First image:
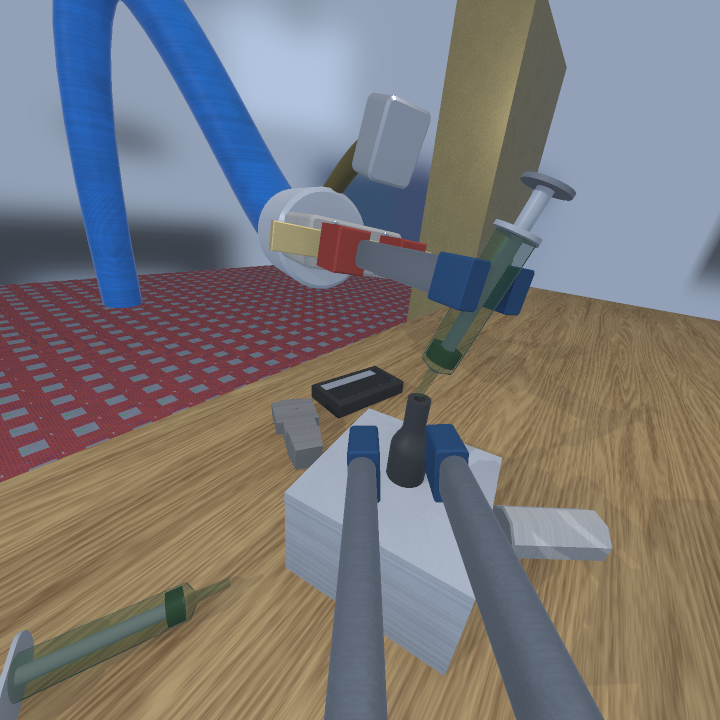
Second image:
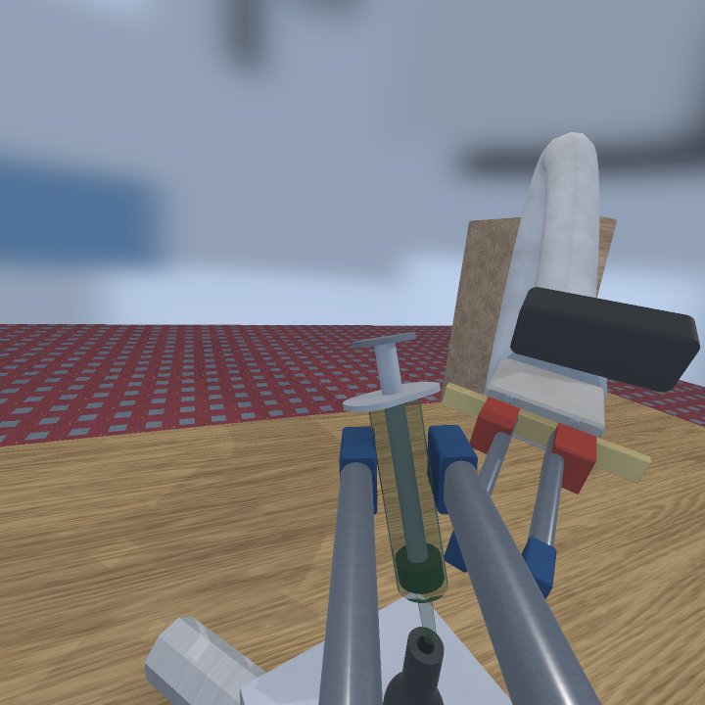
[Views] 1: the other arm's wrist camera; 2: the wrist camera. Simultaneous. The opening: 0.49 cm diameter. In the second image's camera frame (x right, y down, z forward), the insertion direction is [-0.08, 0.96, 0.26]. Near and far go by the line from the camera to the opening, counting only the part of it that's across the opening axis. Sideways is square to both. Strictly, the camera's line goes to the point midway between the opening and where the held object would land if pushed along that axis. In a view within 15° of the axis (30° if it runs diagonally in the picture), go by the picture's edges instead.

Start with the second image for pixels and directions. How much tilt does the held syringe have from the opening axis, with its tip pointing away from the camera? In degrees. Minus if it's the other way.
-6
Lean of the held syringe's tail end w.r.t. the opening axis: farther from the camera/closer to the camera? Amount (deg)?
farther, 6°
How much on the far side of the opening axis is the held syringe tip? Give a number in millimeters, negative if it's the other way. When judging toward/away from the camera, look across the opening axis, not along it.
0.5
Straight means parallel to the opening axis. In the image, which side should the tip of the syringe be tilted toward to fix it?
Left
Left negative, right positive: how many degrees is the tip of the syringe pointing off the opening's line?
17°
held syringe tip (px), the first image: (418, 395)
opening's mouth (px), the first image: (419, 398)
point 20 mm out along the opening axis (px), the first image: (427, 356)
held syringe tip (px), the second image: (430, 639)
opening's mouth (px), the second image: (425, 644)
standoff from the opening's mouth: 2.1 mm
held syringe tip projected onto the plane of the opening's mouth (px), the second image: (429, 644)
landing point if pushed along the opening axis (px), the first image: (417, 399)
